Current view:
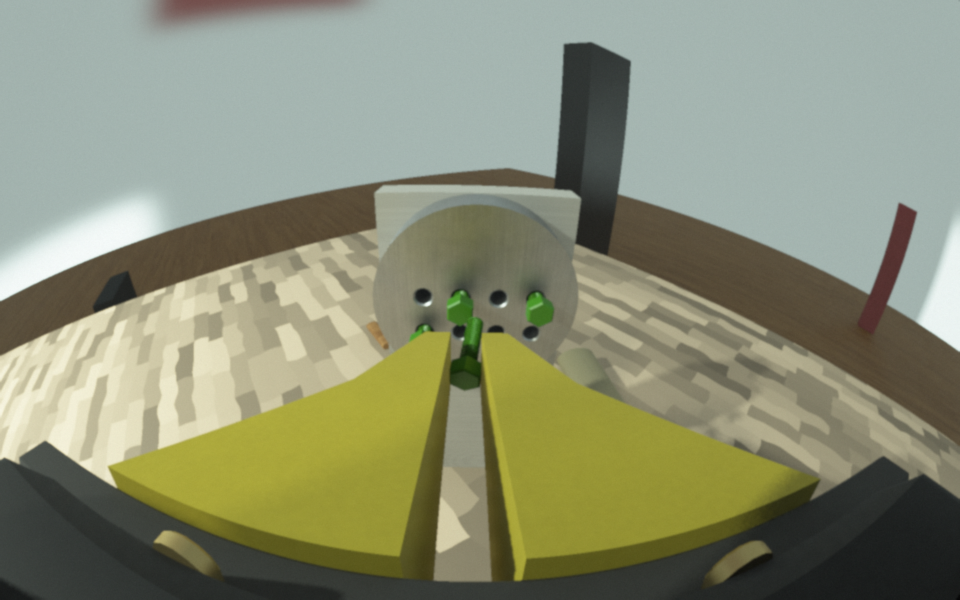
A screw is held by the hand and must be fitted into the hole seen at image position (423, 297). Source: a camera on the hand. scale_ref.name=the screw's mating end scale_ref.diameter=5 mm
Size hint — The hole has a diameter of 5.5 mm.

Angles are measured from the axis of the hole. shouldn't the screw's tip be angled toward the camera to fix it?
no
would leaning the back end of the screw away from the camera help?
no
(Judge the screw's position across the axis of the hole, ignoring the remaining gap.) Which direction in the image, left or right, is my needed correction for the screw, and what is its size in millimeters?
Left, 16.8 mm
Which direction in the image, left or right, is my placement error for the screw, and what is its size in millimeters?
Right, 16.8 mm
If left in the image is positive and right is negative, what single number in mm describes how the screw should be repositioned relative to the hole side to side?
+16.8 mm
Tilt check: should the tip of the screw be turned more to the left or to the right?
left
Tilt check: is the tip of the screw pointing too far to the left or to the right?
right
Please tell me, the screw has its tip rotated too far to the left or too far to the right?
Too far to the right.
